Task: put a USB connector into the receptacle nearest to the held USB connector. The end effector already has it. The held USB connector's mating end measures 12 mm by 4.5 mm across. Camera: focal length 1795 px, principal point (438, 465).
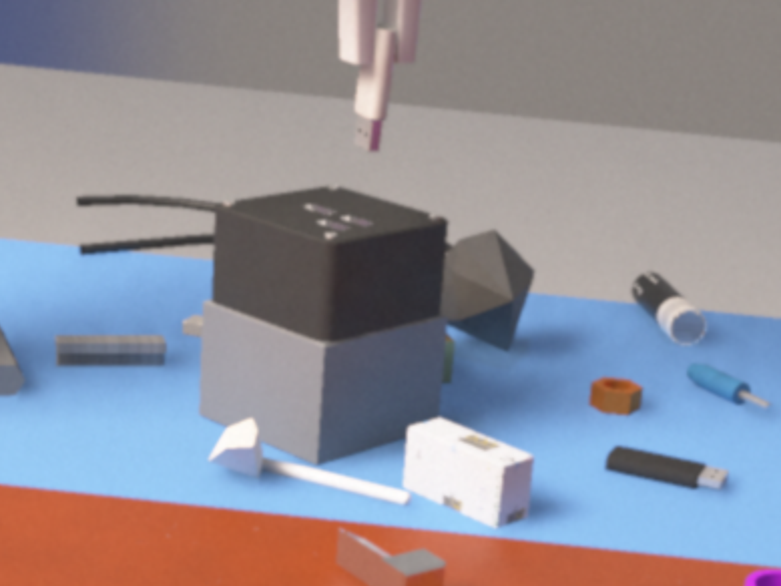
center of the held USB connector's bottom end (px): (366, 147)
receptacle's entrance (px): (356, 220)
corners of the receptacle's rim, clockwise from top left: (340, 218), (349, 216), (373, 223), (364, 225)
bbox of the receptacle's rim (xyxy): [340, 216, 373, 225]
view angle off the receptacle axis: 76°
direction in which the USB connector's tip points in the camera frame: [-0.14, 0.91, 0.38]
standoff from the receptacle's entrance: 28.2 mm
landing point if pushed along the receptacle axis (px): (361, 221)
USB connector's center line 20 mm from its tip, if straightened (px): (370, 93)

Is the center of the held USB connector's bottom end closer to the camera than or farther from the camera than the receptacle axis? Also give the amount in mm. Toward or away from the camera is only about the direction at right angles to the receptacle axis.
Can't tell exactly from this view: somewhere between 11.0 mm closer and 3.0 mm farther. I'd look again from closer, or from another side.

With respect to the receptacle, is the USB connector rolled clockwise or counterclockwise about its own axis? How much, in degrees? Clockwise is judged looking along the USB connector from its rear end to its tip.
Can't tell exactly from this view: somewhere between 27° clockwise and 2° counterclockwise. I'd look again from closer, or from another side.

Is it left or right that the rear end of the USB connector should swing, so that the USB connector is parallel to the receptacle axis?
left

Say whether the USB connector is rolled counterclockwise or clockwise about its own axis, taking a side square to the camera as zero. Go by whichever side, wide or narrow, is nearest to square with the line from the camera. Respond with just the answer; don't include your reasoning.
counterclockwise
